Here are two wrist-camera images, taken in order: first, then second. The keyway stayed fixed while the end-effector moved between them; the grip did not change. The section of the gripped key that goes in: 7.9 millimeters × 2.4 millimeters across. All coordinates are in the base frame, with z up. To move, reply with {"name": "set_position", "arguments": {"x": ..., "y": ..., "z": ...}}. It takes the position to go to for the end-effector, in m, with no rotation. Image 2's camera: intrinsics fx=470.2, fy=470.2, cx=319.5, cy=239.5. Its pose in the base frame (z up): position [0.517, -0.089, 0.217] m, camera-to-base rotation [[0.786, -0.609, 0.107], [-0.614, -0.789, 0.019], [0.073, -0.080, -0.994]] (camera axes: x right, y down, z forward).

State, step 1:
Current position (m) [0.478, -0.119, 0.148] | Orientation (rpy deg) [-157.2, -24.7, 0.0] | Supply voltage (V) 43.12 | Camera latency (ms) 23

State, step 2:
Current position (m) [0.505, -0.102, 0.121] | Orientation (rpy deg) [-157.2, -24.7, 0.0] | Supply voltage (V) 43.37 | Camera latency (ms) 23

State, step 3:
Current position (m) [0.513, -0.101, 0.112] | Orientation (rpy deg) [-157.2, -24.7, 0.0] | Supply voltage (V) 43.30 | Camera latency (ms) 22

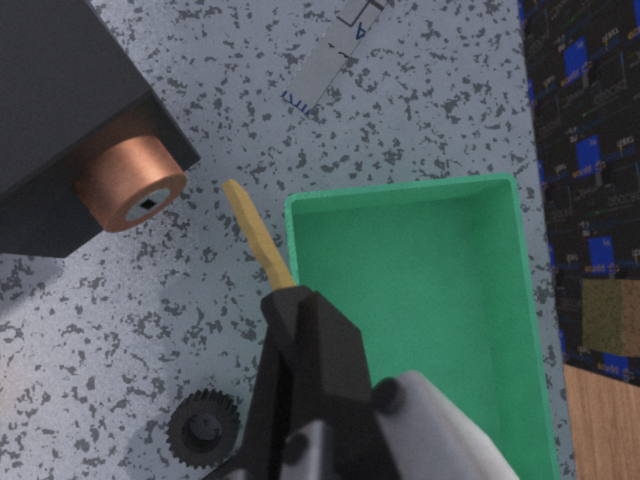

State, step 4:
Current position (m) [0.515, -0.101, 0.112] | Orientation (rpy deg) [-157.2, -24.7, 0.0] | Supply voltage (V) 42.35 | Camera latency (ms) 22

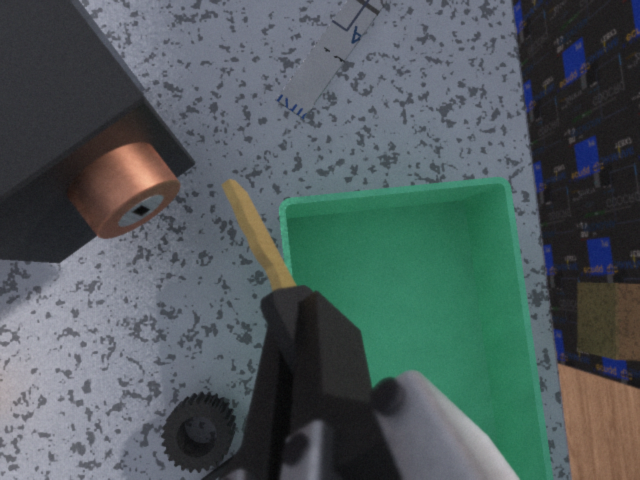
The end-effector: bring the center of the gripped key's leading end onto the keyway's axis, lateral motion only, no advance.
{"name": "set_position", "arguments": {"x": 0.492, "y": -0.101, "z": 0.090}}
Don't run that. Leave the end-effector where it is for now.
{"name": "set_position", "arguments": {"x": 0.515, "y": -0.101, "z": 0.112}}
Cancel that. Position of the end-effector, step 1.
[0.478, -0.119, 0.148]
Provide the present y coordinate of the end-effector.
-0.101 m
